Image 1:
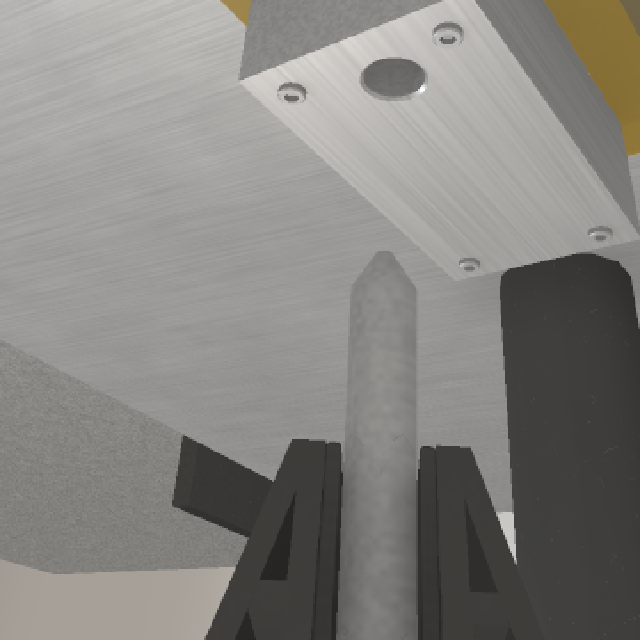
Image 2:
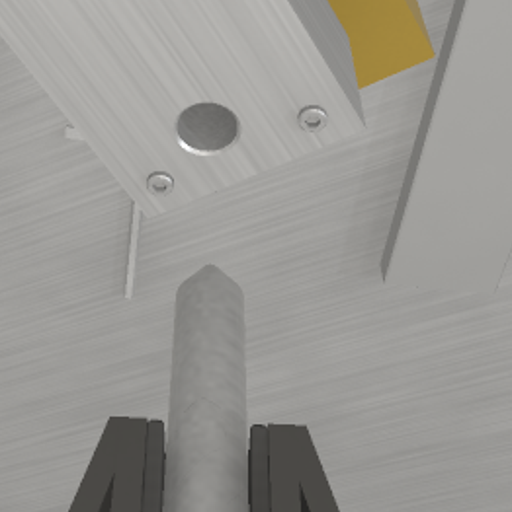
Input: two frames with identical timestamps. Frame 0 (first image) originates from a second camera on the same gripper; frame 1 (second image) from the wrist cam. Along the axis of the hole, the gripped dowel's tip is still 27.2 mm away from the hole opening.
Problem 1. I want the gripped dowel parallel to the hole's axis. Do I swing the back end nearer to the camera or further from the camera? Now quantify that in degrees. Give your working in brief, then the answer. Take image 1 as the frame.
Leading end at (384, 253)
30 mm back along its center line: (379, 523)
If it were straight, that would be at (379, 520)
The difference has a component of 3.9 px further from the camera
At about 2.38 px/mm, that's 3.9 / 2.38 = 1.6 mm
Its back end leans asin(1.6 / 30) = 3° that way, so its leading end points nearer to the camera
So: Nearer, 3°
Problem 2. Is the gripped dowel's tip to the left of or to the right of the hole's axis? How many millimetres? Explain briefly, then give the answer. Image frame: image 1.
Leading end at (384, 253), hole at (394, 80)
Gap along the axis ≈ 27.2 mm
Pushed straight in, it lands at (387, 80)
Its miss has a component of 6.2 px to the left
Scale that way ≈ 7.23 px/mm
Offset = 6.2 / 7.23 = 0.9 mm
So: Left, 0.9 mm
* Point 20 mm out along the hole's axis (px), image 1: (392, 203)
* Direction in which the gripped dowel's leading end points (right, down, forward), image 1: [0.06, -0.83, 0.55]
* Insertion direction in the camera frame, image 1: [0.06, -0.80, 0.60]
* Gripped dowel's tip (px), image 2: (210, 270)
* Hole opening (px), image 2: (207, 129)
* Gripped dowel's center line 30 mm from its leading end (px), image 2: (205, 498)
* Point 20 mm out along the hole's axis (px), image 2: (204, 228)
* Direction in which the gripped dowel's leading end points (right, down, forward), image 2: [0.07, -0.51, 0.85]
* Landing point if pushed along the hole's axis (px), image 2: (213, 129)
